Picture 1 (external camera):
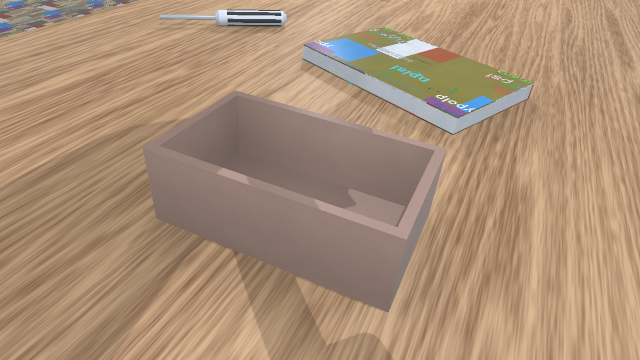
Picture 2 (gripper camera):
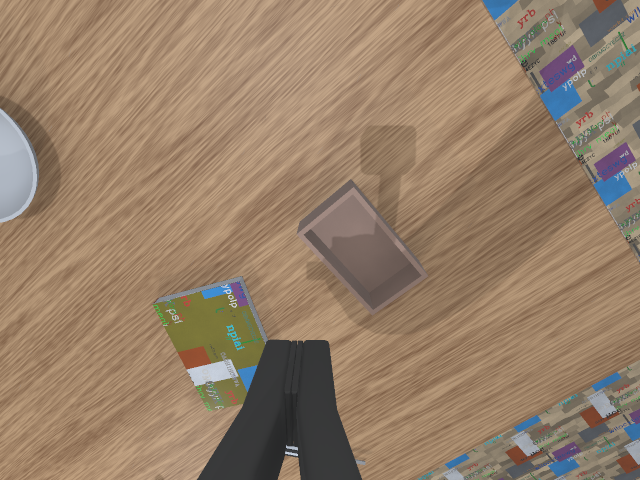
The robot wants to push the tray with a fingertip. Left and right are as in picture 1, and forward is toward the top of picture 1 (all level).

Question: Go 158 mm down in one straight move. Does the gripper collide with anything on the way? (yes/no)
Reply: no
